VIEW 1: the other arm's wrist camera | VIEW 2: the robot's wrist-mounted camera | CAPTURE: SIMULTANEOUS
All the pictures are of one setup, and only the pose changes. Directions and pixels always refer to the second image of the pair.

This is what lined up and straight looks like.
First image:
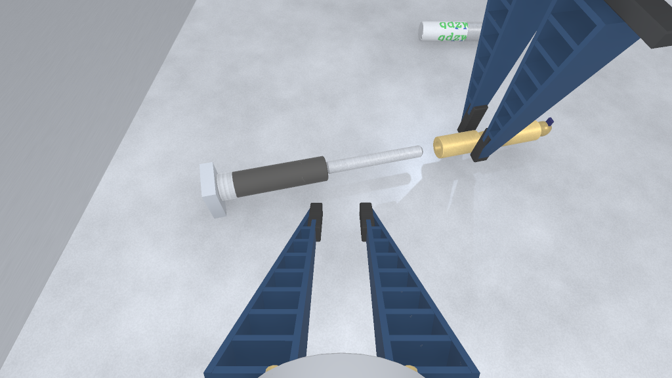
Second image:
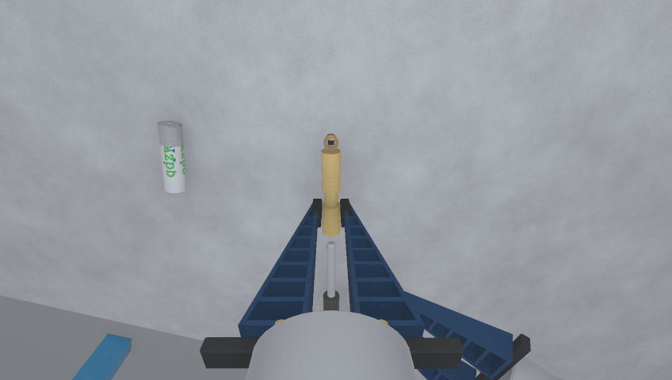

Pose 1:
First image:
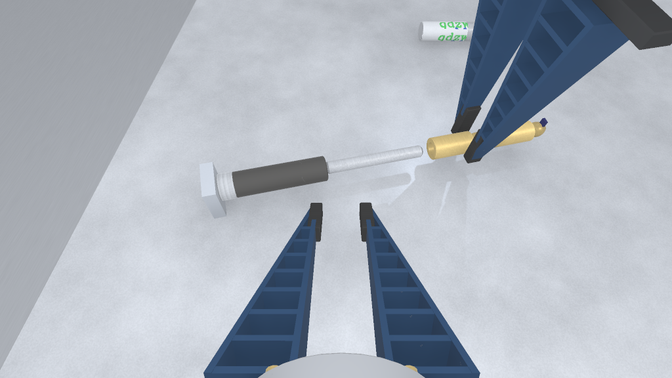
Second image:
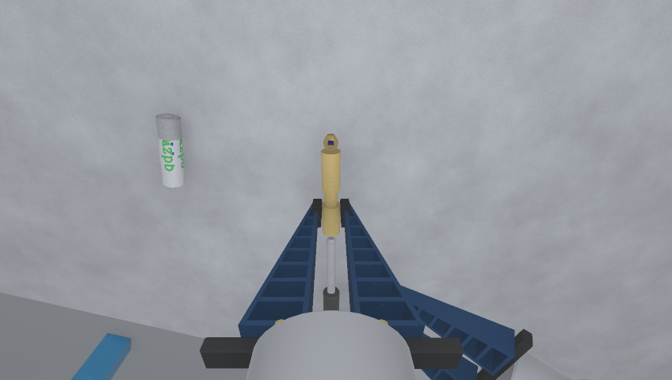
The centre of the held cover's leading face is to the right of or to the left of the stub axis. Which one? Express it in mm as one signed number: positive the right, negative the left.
0.0
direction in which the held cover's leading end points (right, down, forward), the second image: [0.01, 0.88, 0.47]

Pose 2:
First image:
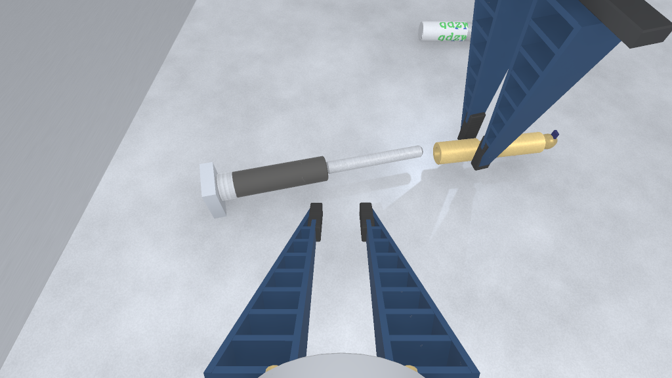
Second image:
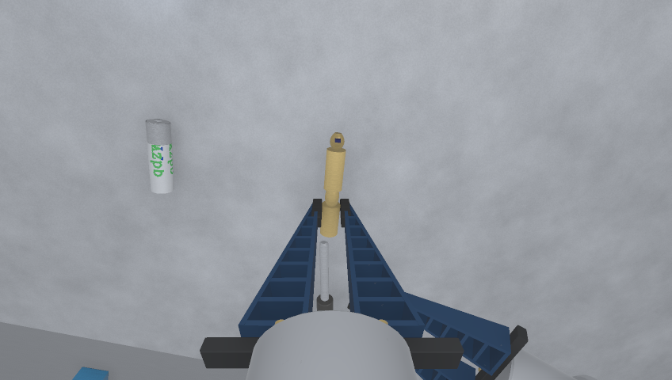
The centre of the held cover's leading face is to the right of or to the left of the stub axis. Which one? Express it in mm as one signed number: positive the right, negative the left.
4.0
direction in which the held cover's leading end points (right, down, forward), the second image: [-0.08, 0.91, 0.41]
